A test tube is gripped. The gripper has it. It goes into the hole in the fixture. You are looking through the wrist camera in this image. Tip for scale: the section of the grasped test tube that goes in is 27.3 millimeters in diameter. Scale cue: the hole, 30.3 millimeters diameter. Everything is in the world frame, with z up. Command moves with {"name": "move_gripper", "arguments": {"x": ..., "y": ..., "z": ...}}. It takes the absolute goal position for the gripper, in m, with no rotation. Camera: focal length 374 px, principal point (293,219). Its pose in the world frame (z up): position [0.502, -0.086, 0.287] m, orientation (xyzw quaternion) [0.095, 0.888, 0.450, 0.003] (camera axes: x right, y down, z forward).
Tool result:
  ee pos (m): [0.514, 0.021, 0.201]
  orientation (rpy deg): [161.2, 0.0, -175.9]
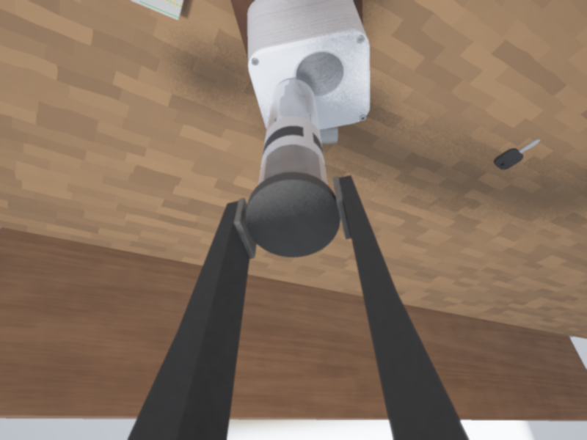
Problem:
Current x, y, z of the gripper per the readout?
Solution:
[0.514, 0.021, 0.201]

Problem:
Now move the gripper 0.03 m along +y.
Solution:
{"name": "move_gripper", "arguments": {"x": 0.514, "y": 0.051, "z": 0.201}}
